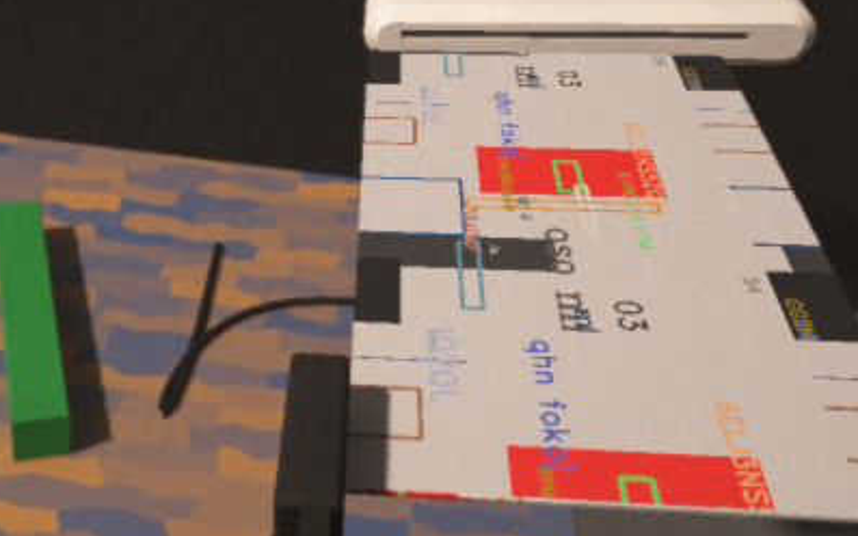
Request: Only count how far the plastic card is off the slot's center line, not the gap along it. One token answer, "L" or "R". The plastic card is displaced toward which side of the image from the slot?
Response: L

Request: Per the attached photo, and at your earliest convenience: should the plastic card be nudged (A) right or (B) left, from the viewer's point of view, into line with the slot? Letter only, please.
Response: A

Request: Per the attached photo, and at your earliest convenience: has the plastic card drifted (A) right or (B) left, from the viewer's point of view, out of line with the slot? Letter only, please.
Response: B
